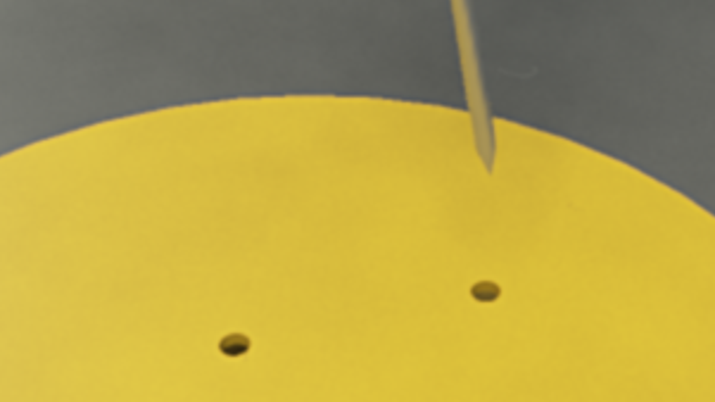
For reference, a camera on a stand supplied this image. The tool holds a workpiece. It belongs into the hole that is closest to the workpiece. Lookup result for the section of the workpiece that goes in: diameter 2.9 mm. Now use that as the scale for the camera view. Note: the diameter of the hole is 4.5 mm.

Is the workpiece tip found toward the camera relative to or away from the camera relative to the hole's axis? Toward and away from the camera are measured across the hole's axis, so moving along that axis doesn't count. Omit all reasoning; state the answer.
toward
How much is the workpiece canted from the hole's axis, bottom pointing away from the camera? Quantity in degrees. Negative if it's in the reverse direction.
-8
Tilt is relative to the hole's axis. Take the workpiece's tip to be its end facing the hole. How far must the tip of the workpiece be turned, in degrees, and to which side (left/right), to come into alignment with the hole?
9 degrees, left
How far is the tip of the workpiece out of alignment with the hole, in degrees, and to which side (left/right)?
9 degrees, right
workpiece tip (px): (490, 173)
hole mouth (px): (485, 291)
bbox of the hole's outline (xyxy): [470, 280, 500, 302]
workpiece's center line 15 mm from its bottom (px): (475, 80)
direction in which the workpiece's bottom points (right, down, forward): [0.10, 0.87, 0.49]
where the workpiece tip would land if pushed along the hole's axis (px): (485, 324)
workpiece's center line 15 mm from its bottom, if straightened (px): (492, 88)
